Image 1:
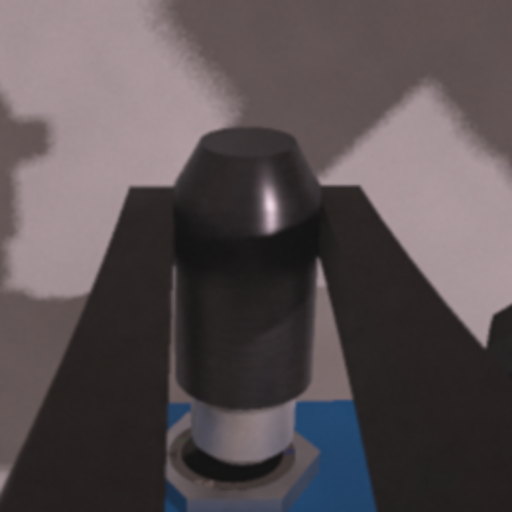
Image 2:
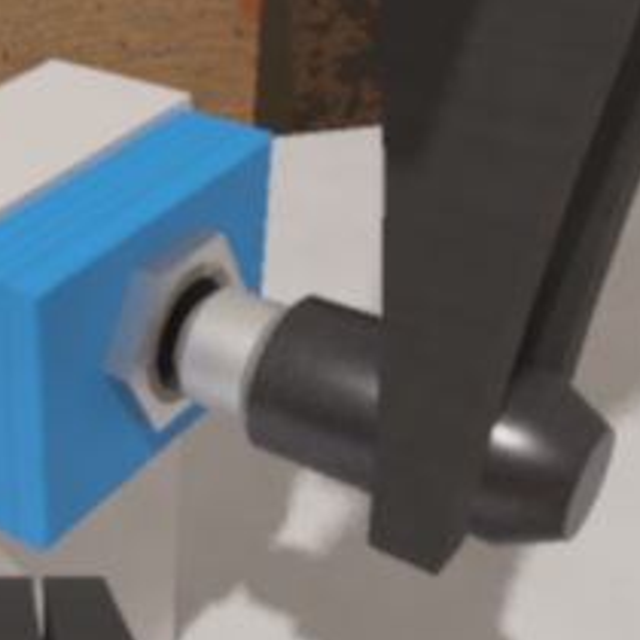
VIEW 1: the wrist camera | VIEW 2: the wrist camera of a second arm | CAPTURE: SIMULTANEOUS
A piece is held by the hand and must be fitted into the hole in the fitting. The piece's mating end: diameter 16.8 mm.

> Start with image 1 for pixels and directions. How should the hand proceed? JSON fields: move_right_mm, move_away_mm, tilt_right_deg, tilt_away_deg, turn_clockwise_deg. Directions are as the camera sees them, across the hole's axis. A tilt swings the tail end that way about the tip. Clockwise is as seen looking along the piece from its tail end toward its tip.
{"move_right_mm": -1.6, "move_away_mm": 0.8, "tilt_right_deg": 0, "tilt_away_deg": 0, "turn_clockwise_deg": 0}
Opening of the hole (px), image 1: [232, 453]
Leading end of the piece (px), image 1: [242, 444]
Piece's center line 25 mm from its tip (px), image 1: [245, 313]
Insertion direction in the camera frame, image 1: [0.00, 0.98, 0.19]
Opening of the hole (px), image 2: [189, 333]
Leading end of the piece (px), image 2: [199, 339]
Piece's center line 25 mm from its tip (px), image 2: [365, 401]
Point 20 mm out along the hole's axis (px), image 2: [317, 381]
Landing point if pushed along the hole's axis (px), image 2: [183, 333]
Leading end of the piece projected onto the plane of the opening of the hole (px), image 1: [241, 456]
